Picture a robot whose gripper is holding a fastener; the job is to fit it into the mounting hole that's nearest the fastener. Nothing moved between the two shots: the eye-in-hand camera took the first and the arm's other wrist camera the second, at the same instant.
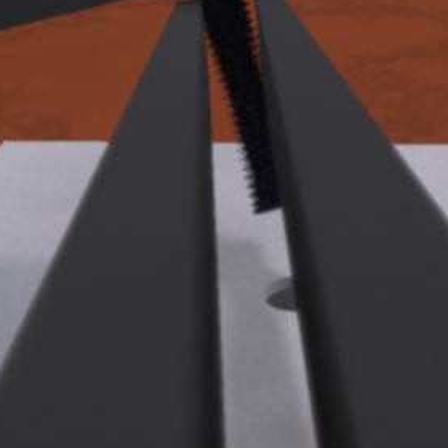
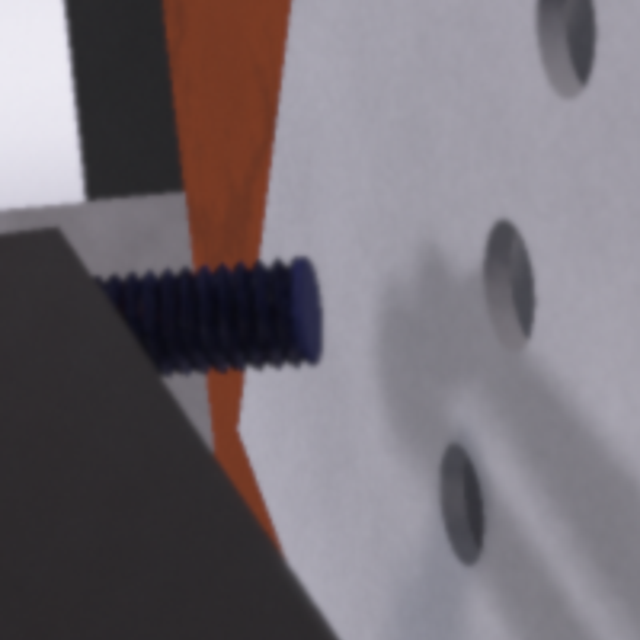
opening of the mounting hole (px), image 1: (296, 293)
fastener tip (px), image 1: (279, 206)
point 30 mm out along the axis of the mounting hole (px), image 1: (288, 94)
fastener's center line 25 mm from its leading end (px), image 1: (230, 35)
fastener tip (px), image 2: (313, 310)
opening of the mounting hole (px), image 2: (508, 286)
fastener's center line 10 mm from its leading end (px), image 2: (168, 323)
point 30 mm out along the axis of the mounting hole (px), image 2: (64, 326)
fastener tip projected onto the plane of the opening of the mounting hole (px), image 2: (495, 294)
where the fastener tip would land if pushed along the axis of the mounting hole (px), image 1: (282, 286)

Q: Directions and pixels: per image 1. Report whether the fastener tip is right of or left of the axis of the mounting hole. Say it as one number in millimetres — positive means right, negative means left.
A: -1.9

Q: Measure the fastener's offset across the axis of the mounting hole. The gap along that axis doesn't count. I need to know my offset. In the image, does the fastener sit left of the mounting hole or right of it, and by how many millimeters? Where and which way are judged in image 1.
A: Left of it, 1.9 mm

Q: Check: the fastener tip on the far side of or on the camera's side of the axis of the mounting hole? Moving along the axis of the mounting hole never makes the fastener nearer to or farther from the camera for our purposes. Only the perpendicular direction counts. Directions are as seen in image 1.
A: far side

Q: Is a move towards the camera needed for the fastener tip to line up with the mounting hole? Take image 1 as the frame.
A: yes

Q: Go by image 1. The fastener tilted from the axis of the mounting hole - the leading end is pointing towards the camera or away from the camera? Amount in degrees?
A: towards, 22.1 deg

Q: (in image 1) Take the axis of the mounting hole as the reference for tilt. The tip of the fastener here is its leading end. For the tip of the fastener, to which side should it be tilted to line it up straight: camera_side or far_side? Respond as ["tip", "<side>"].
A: ["tip", "far_side"]

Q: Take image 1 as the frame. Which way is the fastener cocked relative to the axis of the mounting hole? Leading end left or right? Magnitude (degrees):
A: right, 14.1 deg

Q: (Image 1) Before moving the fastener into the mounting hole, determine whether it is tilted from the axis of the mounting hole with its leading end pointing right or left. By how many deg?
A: right, 14.1 deg
